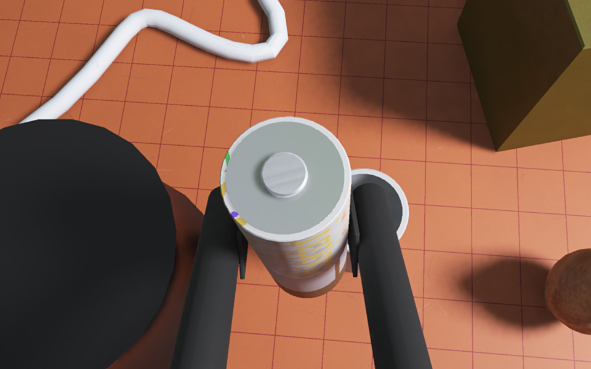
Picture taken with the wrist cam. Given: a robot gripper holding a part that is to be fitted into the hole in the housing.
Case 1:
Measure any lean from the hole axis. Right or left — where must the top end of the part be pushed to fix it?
It must be pushed to the right.

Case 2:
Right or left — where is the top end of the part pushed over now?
It is pushed over to the left.

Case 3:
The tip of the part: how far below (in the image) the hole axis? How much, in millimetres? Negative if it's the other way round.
+15

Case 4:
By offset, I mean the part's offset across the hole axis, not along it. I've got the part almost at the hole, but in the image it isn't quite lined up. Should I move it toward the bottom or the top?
top

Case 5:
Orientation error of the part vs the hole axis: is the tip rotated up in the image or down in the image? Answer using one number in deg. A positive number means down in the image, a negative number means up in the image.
+1
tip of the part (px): (307, 259)
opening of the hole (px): (363, 210)
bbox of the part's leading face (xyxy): [268, 221, 345, 298]
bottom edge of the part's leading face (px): (307, 298)
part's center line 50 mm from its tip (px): (293, 209)
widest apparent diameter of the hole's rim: 78 px
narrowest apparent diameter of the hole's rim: 74 px
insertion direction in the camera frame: [0.03, 0.30, 0.95]
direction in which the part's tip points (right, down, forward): [0.07, 0.32, 0.95]
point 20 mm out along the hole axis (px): (370, 190)
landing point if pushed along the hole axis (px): (307, 262)
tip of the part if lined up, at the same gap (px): (365, 205)
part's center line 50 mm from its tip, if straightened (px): (303, 214)
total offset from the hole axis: 22 mm
